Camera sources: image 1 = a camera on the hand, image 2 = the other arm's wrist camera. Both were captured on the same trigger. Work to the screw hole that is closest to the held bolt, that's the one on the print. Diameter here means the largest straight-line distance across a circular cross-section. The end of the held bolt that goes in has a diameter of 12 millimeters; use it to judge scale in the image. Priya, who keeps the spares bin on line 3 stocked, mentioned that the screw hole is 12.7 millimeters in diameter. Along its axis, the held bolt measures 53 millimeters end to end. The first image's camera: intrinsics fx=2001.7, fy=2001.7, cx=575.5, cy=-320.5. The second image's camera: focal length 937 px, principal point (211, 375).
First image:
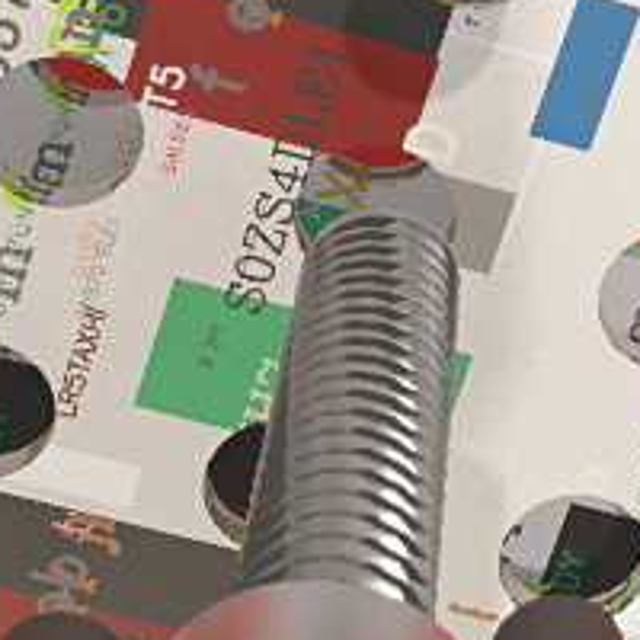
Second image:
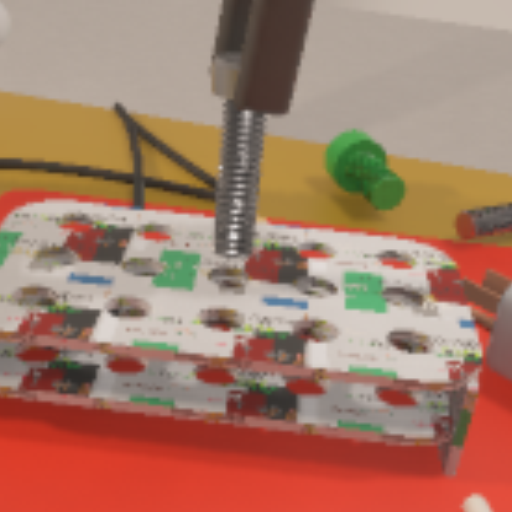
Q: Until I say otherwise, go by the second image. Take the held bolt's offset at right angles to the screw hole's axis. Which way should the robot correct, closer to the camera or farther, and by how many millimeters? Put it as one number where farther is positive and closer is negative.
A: +0.7 mm
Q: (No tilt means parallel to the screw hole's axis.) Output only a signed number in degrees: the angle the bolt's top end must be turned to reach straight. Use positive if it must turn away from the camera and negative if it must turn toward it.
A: -2
